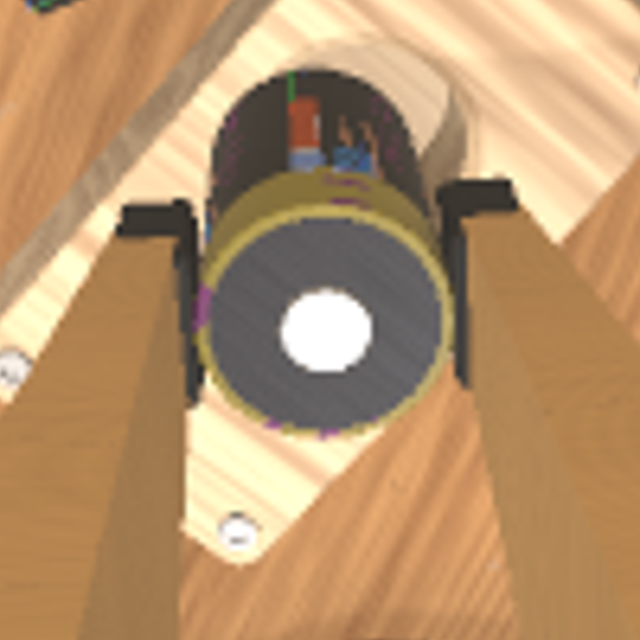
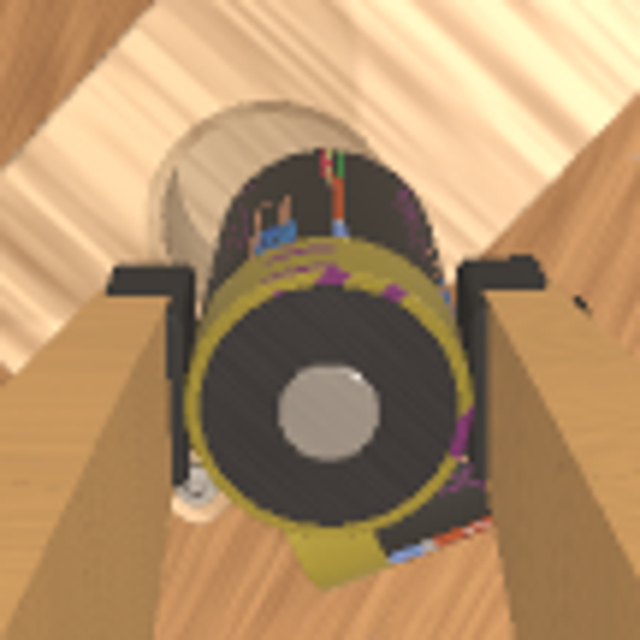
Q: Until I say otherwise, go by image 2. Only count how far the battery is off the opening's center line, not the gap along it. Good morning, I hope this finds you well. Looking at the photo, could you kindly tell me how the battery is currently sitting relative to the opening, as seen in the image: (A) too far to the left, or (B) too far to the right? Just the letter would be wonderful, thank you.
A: B
